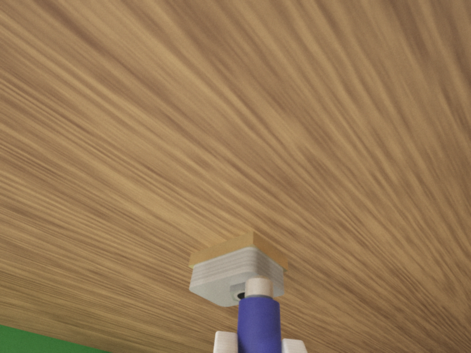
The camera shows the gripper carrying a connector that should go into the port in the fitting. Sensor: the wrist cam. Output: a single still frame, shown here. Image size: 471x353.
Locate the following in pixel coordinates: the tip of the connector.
[259, 279]
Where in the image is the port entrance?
[249, 296]
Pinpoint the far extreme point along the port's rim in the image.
[249, 301]
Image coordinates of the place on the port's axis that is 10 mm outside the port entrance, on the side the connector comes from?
[248, 312]
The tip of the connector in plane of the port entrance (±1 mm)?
Yes
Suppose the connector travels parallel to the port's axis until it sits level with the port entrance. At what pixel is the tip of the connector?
[259, 278]
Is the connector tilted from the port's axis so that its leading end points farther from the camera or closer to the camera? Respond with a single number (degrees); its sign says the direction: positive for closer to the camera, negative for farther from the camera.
3.4
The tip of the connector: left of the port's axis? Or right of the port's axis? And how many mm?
Right, 6 mm
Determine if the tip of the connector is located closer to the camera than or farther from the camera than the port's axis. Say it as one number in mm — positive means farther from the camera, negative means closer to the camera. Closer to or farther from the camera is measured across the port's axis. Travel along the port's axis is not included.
-31
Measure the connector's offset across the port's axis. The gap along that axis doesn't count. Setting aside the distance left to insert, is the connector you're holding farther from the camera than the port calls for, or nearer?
Nearer
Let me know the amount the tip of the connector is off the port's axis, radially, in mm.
31 mm
